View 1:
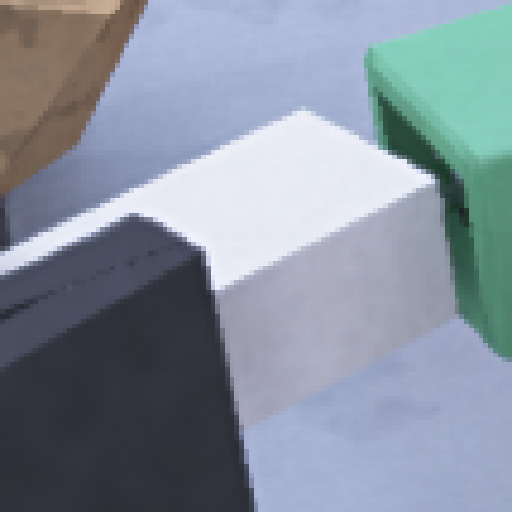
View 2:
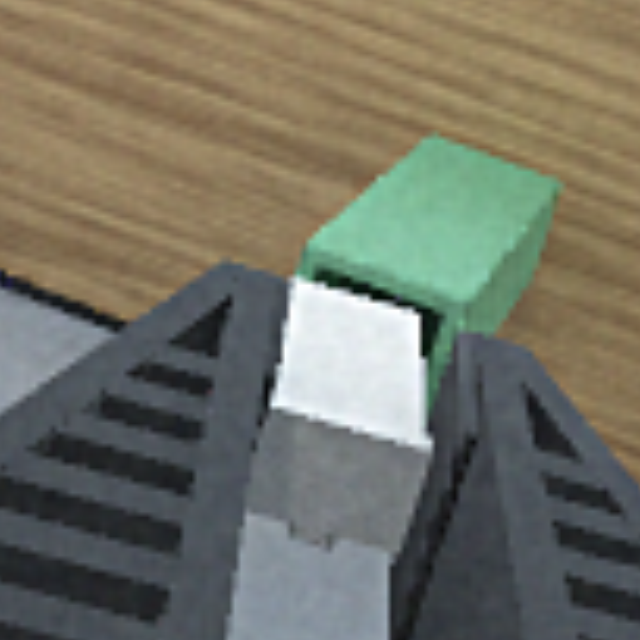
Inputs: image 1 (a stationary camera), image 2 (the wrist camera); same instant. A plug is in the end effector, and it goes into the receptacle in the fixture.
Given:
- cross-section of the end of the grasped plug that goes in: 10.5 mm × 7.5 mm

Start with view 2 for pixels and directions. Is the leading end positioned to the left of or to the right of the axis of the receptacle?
left
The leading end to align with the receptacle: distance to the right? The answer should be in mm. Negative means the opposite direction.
1.4
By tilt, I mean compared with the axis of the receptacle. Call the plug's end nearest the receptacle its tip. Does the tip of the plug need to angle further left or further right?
Further right
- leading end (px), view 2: (344, 337)
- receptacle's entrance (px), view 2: (367, 333)
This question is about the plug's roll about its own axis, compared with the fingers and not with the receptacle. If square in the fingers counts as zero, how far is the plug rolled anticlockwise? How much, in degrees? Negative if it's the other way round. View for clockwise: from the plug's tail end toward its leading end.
0
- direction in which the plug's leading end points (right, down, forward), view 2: [-0.01, -0.23, 0.97]
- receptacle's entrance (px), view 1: (430, 204)
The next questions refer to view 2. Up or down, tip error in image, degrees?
Up 5°
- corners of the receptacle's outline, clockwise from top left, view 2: (318, 264), (445, 313), (416, 402), (291, 353)
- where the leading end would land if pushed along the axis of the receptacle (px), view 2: (350, 330)
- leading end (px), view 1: (385, 209)
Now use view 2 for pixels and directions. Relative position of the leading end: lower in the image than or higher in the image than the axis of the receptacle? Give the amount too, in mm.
0.1 mm higher
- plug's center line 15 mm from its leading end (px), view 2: (336, 419)
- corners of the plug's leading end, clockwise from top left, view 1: (308, 106), (441, 176), (463, 314), (331, 240)
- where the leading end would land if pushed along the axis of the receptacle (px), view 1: (420, 198)
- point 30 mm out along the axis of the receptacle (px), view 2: (243, 471)
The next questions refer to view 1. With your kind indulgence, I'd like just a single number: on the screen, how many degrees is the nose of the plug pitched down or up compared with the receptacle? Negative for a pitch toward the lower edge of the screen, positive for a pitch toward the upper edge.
+8°
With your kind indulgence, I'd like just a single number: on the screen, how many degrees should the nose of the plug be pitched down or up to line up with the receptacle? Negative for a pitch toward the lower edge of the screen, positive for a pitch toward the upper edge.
-8°
